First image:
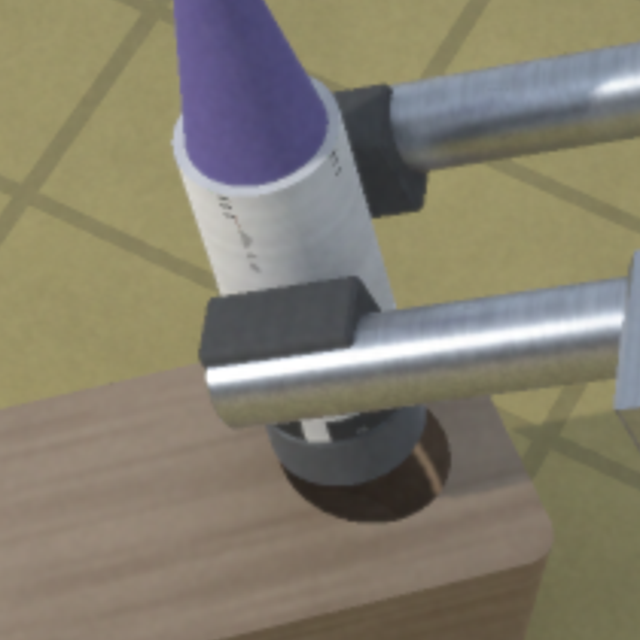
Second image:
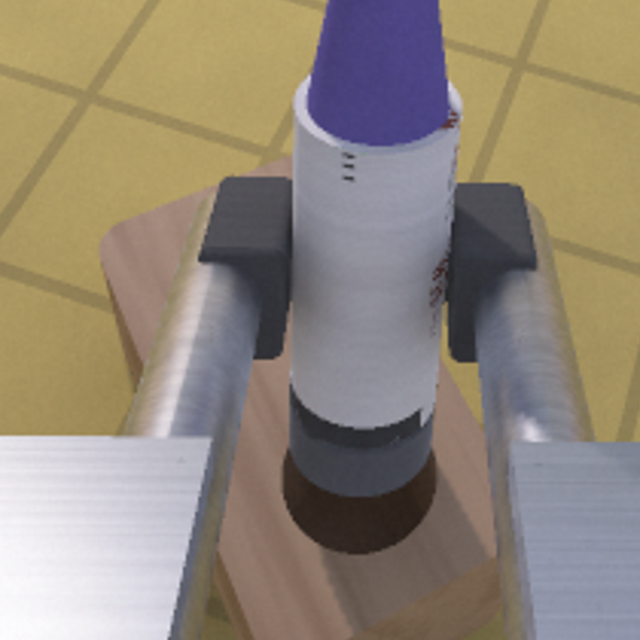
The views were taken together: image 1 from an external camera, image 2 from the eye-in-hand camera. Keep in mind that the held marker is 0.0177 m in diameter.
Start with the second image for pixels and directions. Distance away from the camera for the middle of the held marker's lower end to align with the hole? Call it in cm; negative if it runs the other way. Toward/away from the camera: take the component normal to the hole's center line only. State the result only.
-0.22
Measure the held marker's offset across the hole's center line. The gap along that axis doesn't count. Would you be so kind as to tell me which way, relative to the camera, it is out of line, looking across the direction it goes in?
Away from the camera
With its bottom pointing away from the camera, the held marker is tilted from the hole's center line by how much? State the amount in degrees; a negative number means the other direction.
-18
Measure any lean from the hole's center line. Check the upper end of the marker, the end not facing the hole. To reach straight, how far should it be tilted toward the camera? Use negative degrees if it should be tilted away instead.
18°
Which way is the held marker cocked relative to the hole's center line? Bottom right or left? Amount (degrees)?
left, 1 deg
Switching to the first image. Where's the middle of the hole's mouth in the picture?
(363, 450)
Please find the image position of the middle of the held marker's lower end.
(348, 427)
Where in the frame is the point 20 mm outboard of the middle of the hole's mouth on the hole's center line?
(386, 349)
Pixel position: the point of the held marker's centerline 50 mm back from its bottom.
(259, 141)
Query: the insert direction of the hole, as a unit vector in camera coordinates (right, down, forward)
[-0.01, 0.64, 0.77]
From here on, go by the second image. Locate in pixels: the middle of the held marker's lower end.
(360, 442)
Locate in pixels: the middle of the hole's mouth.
(359, 473)
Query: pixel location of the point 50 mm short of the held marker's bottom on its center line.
(377, 115)
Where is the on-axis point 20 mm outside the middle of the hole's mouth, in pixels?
(362, 403)
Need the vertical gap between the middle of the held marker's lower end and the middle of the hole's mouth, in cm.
0.41 cm
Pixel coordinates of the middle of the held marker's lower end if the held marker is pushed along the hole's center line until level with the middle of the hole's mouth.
(360, 456)
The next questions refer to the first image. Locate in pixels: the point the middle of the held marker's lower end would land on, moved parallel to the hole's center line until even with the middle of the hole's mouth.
(344, 447)
